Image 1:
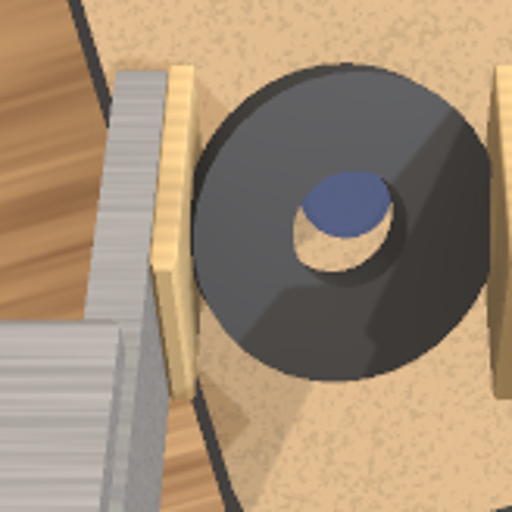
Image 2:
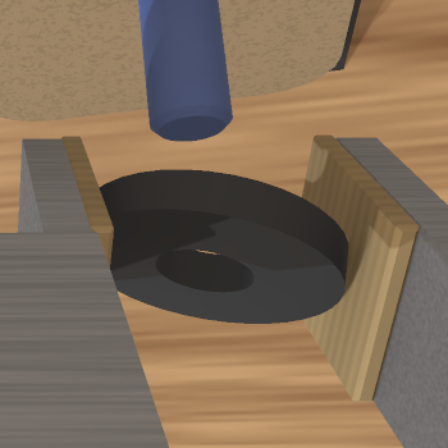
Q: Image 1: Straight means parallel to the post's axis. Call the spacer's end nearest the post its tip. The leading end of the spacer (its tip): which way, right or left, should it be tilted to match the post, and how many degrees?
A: Right, 16°
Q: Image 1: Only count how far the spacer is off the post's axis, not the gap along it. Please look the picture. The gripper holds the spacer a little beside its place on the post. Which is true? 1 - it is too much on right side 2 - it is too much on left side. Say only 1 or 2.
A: 2
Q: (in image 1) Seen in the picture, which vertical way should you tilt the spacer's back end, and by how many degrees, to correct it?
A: Up, 6°
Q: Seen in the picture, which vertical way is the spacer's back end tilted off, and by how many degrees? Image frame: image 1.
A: Down, 6°
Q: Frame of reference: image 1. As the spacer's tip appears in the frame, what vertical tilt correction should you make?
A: Tip tilted down
